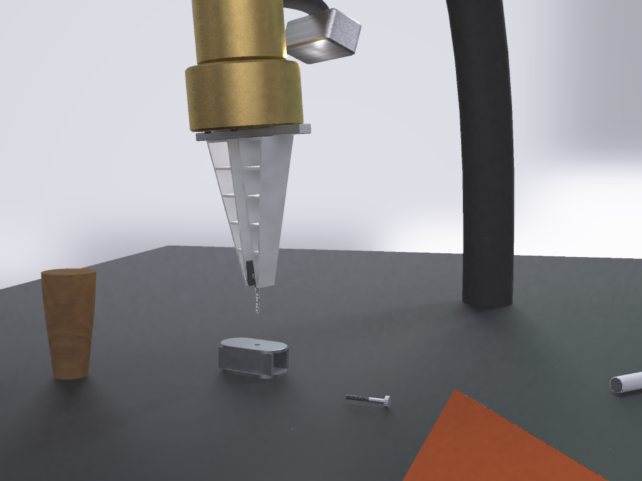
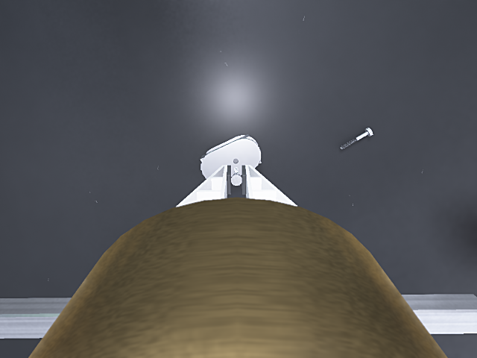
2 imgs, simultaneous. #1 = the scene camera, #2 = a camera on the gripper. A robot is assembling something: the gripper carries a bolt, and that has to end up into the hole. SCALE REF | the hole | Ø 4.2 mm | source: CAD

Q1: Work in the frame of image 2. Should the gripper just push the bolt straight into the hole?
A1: Yes. It's lined up and straight, so slide it straight in.
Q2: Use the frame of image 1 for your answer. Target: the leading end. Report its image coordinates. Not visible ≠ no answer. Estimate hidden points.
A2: (257, 312)
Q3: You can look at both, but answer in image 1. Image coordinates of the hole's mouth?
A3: (257, 344)
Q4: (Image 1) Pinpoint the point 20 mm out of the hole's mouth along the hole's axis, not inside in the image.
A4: (257, 316)
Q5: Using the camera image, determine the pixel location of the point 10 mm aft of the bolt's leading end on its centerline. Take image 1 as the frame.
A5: (257, 298)
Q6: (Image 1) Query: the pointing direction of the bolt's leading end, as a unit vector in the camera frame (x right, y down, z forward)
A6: [-0.02, 0.99, 0.10]
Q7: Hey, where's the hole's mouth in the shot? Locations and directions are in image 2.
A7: (235, 161)
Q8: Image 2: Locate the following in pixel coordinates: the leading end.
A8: (235, 168)
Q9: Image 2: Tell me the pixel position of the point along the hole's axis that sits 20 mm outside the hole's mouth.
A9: (235, 167)
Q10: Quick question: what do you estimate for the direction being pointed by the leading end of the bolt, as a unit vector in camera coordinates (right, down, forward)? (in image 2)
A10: [-0.02, -0.30, 0.95]
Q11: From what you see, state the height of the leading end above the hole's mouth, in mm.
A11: 23 mm
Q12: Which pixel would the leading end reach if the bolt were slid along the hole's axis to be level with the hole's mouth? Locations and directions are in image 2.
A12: (235, 161)
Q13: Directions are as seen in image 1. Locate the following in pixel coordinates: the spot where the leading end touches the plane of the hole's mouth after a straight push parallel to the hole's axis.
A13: (257, 344)
